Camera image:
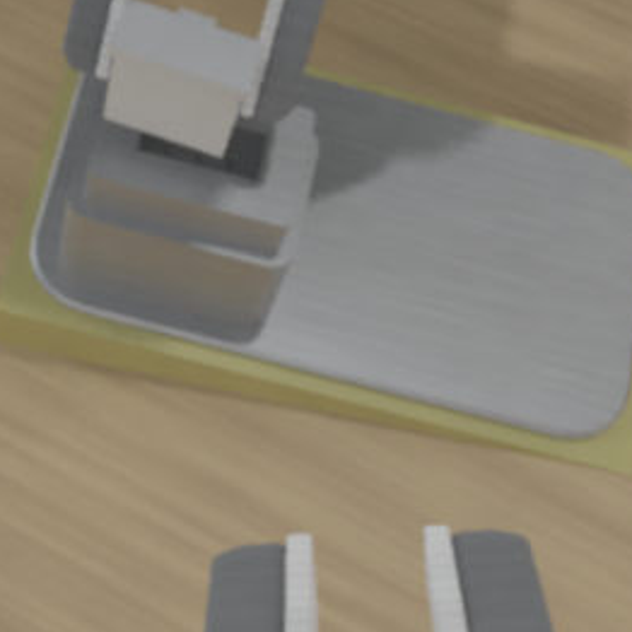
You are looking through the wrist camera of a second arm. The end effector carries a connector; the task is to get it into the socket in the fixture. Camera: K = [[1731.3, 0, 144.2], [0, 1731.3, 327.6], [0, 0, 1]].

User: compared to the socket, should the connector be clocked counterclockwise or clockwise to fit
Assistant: counterclockwise

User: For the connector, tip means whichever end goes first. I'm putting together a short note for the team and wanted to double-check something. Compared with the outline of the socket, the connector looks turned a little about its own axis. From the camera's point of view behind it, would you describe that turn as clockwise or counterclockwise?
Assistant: Clockwise

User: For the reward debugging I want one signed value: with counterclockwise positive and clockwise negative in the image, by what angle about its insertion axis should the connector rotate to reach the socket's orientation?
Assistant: 4°

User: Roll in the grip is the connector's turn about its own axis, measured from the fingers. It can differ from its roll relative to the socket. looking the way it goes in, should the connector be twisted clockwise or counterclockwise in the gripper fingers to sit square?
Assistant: counterclockwise

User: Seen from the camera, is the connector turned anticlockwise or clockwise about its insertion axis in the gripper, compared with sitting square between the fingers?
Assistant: Clockwise

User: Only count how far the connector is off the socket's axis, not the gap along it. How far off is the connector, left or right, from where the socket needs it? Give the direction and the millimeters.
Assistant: 4.8 mm left

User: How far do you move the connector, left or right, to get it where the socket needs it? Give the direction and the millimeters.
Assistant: 4.8 mm right
